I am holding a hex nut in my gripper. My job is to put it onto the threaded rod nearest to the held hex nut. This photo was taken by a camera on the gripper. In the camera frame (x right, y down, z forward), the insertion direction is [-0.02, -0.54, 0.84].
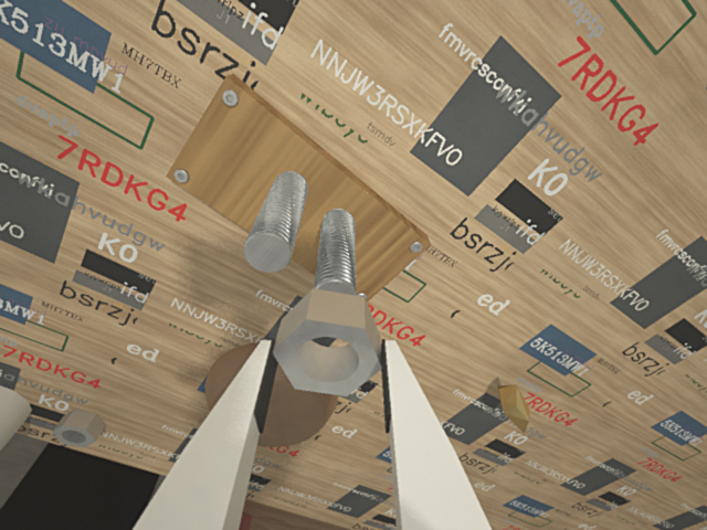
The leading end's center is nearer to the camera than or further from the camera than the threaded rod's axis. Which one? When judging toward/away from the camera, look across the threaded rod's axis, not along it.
Nearer
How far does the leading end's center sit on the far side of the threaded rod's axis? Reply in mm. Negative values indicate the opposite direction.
-5.5
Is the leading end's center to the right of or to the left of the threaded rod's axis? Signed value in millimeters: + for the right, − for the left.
-0.5
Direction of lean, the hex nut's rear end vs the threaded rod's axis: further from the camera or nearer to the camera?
Nearer
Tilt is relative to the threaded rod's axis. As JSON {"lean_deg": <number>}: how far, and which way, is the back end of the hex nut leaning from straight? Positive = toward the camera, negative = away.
{"lean_deg": 2}
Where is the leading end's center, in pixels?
(331, 326)
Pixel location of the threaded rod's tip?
(334, 298)
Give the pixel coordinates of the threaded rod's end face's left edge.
(314, 297)
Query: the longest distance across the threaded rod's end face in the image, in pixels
41 px
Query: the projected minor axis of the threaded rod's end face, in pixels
32 px
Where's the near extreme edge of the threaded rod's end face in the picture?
(335, 281)
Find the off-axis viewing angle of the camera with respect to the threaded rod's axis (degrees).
39°
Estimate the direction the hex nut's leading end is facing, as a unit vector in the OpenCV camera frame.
[0.02, -0.51, 0.86]
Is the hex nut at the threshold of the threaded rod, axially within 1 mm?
No
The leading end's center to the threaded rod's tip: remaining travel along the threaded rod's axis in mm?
20.6 mm
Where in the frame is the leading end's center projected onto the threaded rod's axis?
(332, 340)
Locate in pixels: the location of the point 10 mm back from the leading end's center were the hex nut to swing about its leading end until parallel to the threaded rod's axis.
(330, 352)
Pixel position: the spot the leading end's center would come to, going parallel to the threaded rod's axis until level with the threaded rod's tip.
(333, 285)
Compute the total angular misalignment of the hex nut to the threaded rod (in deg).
3°
